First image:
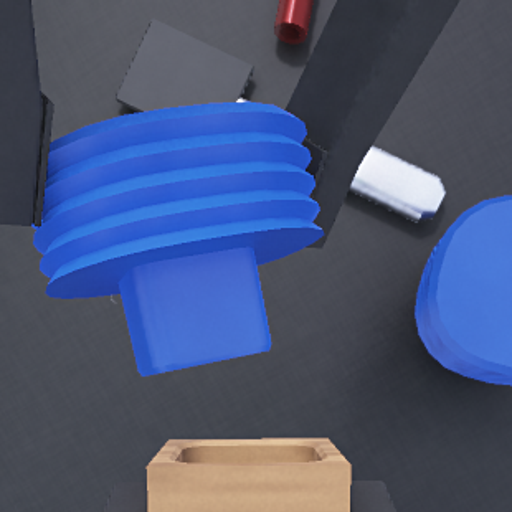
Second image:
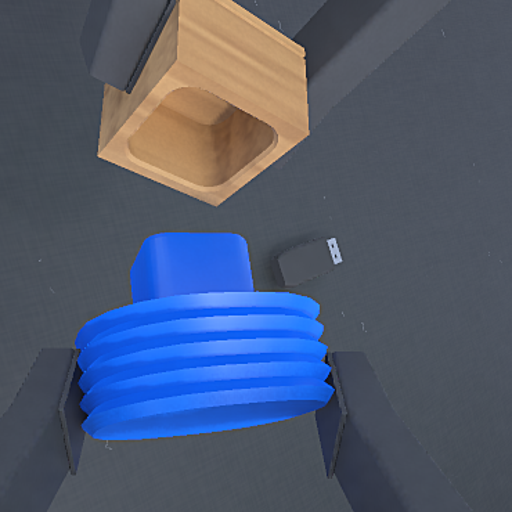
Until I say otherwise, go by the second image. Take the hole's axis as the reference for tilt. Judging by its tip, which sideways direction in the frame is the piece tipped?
Left
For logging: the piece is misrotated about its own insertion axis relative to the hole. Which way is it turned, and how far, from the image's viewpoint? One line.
counterclockwise 18 degrees
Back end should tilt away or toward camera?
toward
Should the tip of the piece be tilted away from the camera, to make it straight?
Yes
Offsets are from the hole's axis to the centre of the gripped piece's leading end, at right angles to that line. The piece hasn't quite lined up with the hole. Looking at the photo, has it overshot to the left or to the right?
It has overshot to the left.
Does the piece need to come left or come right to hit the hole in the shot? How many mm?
Right, 2 mm
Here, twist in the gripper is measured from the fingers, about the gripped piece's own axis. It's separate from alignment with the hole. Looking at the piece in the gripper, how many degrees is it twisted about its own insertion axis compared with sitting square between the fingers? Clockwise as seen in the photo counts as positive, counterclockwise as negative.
17°
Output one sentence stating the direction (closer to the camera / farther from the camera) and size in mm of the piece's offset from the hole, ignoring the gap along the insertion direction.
The piece is 20 mm farther from the camera.
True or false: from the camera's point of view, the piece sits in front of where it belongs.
False
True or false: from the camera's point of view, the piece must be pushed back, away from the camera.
False
